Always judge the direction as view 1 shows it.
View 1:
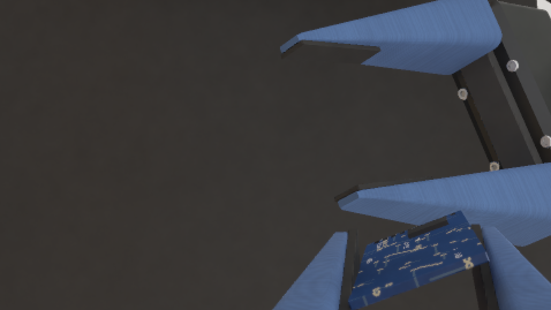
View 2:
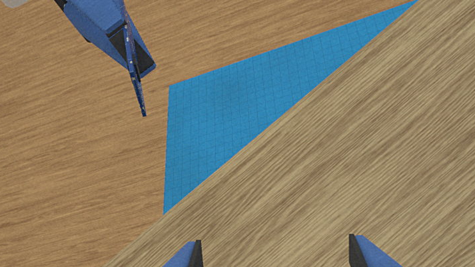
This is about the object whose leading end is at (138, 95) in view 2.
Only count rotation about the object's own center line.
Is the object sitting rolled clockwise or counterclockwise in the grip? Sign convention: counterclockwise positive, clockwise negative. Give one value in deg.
18
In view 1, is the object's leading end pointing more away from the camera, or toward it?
away
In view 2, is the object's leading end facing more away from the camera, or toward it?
toward
